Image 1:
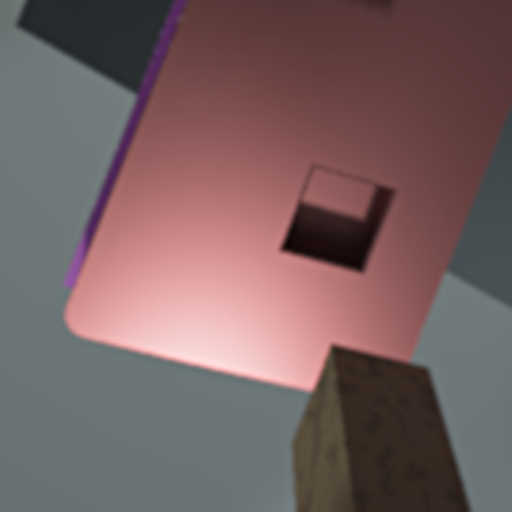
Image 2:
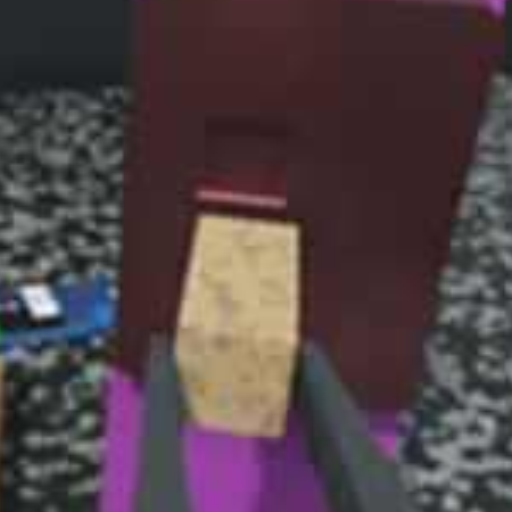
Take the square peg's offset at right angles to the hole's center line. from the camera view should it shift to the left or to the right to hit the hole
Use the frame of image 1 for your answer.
to the right
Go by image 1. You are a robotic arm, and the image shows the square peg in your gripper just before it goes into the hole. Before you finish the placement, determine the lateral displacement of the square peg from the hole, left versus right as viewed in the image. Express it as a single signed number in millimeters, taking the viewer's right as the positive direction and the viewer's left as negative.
-2 mm
